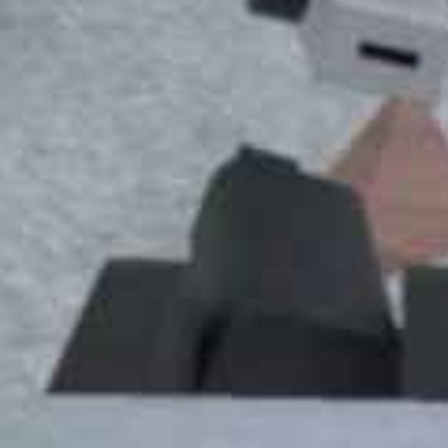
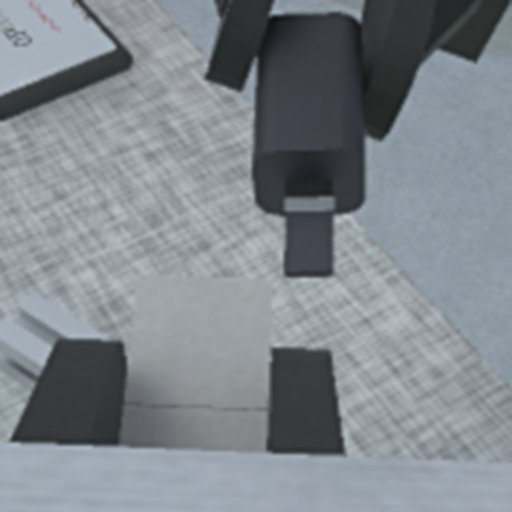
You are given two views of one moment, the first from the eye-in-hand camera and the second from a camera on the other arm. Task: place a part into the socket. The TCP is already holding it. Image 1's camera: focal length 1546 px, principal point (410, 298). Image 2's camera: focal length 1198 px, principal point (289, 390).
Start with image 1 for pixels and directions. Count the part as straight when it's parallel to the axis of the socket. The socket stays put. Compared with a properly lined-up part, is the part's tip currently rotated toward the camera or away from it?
The tip is rotated 3° toward the camera.

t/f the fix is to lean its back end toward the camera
true

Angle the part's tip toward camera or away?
away

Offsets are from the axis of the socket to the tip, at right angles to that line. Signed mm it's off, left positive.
12.5 mm

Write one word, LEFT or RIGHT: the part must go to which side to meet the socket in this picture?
RIGHT

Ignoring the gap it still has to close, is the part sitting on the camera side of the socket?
No

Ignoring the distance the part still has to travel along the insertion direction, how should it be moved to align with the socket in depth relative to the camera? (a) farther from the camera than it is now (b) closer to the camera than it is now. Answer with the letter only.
b

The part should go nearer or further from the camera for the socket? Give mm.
Nearer, 1.7 mm.

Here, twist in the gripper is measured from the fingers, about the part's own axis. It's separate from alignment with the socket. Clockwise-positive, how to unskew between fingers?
-20°
